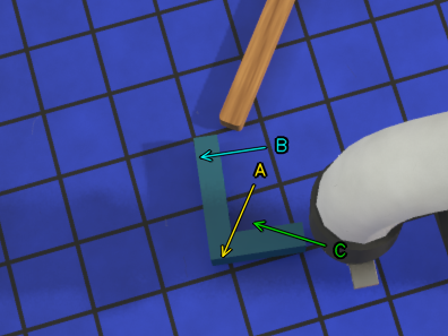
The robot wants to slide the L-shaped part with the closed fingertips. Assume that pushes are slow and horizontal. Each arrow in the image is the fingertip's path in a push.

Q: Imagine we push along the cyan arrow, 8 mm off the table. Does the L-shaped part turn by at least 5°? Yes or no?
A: Yes
